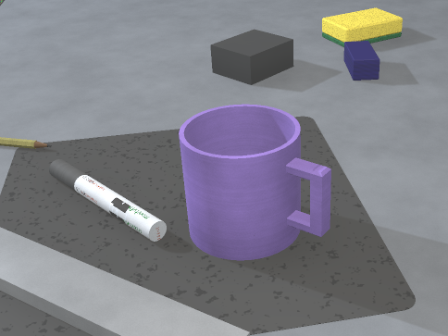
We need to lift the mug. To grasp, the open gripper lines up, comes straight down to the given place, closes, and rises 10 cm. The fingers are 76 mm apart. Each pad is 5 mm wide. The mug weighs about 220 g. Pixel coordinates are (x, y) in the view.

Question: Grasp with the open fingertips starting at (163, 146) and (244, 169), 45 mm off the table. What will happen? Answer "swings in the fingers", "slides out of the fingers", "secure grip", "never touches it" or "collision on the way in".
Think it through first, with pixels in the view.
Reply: Way in: clear.
The fingers overlap it by 36 mm from their tips.
Width at the pads: 5 mm
Once gripped, the pads press on it head-on.
Weight: about 220 g
Center of mass: (249, 189), 46 mm horizontally from the middle of where it's gripped
The pads can hold that.
Answer: secure grip
